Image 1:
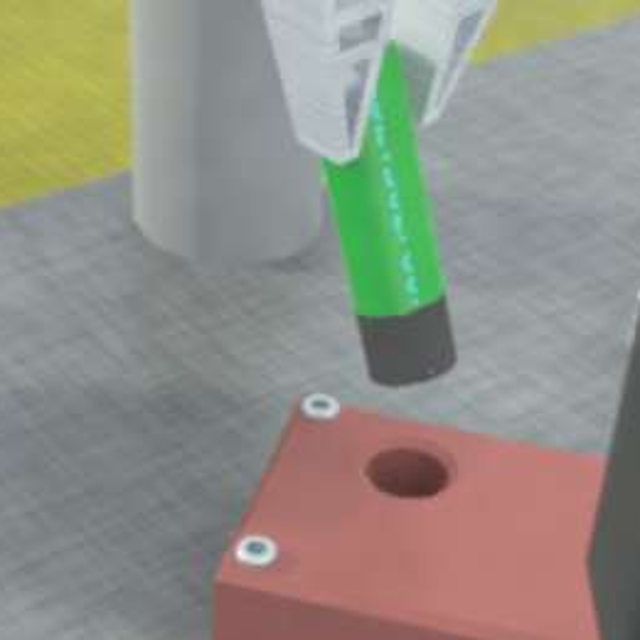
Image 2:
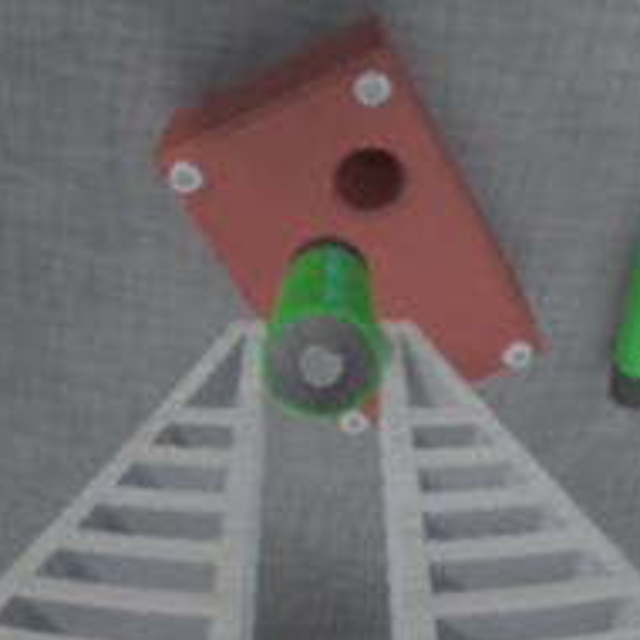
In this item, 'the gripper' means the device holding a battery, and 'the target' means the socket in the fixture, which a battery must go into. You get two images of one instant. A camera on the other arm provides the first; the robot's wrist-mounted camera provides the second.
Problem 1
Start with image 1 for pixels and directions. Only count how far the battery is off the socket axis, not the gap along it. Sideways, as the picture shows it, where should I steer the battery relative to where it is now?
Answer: Further right
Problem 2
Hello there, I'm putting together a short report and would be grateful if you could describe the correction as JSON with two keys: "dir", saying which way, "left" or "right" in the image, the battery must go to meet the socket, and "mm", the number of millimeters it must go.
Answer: {"dir": "right", "mm": 1}
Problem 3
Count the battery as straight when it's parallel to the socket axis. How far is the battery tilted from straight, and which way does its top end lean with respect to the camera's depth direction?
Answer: 12 degrees, top end away from the camera
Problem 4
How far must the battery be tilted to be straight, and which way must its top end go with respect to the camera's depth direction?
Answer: 12 degrees, top end toward the camera
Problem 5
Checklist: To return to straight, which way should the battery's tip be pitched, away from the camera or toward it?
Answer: The tip should be pitched 12° away from the camera.
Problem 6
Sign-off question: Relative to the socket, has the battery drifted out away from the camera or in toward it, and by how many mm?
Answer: In toward the camera, 9 mm
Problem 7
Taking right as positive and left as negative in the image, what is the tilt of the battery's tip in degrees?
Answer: 18°
